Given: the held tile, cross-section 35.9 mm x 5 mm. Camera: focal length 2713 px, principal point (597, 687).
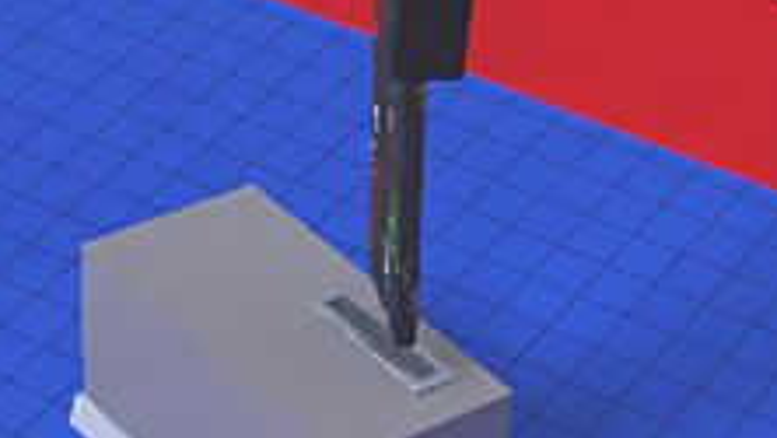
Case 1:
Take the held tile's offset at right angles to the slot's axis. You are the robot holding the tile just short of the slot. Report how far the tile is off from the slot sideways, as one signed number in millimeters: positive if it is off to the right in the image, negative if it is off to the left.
+2 mm

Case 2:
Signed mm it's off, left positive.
-2 mm

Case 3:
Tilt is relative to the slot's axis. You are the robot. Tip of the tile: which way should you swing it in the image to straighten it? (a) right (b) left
b

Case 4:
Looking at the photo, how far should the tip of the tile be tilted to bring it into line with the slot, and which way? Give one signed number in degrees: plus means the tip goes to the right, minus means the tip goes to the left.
-2°

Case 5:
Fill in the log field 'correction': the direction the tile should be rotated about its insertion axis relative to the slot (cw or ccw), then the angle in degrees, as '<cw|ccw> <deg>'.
ccw 28

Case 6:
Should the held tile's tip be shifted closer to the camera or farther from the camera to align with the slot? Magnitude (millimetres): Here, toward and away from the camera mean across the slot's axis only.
Closer, 2 mm
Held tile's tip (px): (391, 304)
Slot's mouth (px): (381, 336)
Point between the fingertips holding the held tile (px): (403, 17)
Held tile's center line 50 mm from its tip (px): (397, 119)
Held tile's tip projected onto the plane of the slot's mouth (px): (389, 333)
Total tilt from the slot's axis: 3 degrees
